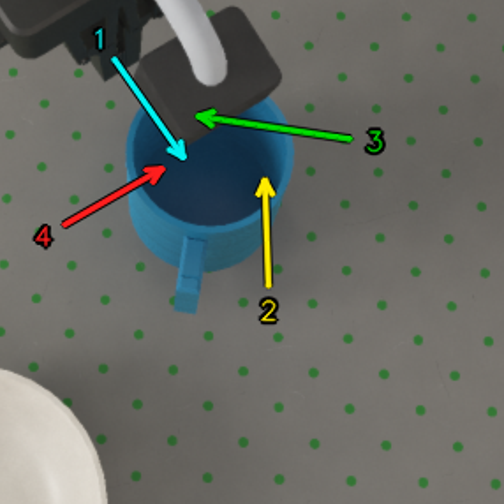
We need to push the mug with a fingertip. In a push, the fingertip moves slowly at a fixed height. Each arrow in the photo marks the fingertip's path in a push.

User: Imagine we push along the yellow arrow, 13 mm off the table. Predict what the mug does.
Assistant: It slides, and turns counterclockwise by about 35° (seen from above).
